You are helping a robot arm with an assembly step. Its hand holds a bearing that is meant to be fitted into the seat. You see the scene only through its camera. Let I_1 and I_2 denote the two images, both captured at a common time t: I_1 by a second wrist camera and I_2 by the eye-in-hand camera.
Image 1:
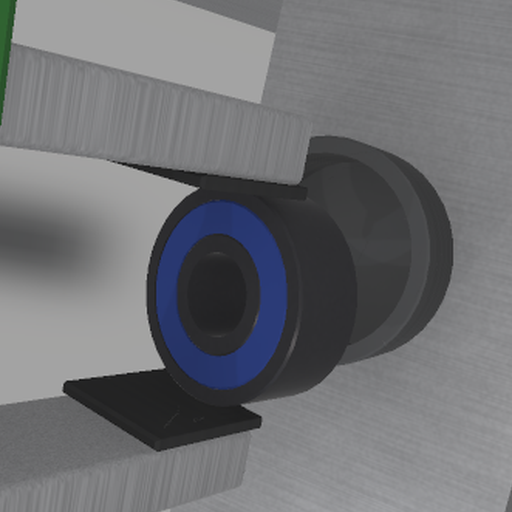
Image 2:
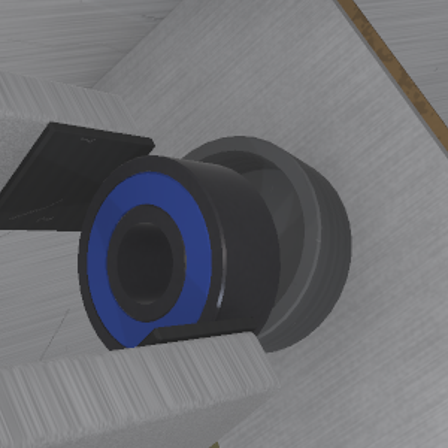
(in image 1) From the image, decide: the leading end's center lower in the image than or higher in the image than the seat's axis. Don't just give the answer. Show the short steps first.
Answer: Leading end at [275, 294], seat at [318, 251]
Gap along the axis ≈ 9.7 mm
Pushed straight in, it lands at [307, 291]
Its miss has a component of 40.2 px down in the image
Scale that way ≈ 6.73 px/mm
Offset = 40.2 / 6.73 = 6.0 mm
=> Lower

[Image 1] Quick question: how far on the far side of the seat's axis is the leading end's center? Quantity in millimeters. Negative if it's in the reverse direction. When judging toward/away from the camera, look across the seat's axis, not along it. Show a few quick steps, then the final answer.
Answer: Image 1: leading end at [275, 294], seat at [318, 251]
Image 2: leading end at [201, 263], seat at [221, 240]
Let g be the gap along the axis, d the offset away from image 1's camera, and s the offset downward in image 1
s ≈ 6.0 mm
In image 1 it looks 5.8 mm out along the axis: 0.45 g + 0.89 d - 0.05 s = 5.8
In image 2 it looks 4.0 mm across the axis (down is positive): 0.93 d + 0.37 s = 4.0
Solving: g = 9.8 mm, d = 1.9 mm
=> +1.9

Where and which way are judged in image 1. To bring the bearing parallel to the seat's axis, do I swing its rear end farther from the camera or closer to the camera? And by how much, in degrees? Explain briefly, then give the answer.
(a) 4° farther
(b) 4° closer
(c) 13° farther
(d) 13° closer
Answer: Leading end at [275, 294]
10 mm back along its center line: [221, 294]
If it were straight, that would be at [235, 296]
The difference has a component of 14.8 px farther from the camera
At about 6.71 px/mm, that's 14.8 / 6.71 = 2.2 mm
Its rear end leans asin(2.2 / 10) = 13° that way, so its leading end points closer to the camera
=> d
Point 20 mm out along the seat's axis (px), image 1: [246, 248]
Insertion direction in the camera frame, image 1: [0.40, -0.03, 0.92]
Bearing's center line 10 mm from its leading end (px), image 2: [149, 263]
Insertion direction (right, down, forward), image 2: [0.47, 0.16, 0.87]
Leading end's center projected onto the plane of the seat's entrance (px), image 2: [237, 273]

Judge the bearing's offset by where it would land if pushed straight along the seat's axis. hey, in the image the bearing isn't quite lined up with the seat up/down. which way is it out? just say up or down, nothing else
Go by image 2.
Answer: down

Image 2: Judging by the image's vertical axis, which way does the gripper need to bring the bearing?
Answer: Up

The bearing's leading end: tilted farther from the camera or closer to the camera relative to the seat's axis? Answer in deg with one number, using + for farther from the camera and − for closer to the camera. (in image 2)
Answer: -6

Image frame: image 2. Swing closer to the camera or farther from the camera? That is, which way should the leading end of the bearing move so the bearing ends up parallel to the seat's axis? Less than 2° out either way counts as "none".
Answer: Farther
